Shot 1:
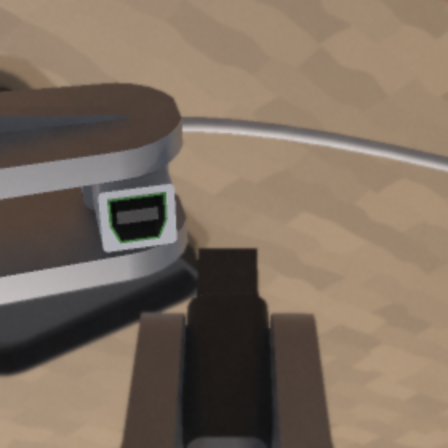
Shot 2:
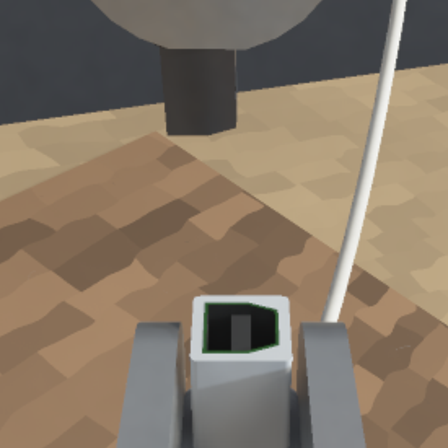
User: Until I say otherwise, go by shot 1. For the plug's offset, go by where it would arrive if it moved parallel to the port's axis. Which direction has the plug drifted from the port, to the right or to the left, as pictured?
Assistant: It has drifted to the right.

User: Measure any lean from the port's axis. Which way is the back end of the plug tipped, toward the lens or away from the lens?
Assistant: Toward the lens

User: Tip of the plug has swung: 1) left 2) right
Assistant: 2

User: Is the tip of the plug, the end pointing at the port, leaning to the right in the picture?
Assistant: Yes

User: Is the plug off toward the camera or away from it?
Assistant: toward

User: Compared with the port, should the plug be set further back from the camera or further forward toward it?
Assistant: Further back

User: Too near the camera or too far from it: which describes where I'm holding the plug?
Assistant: Too near the camera.
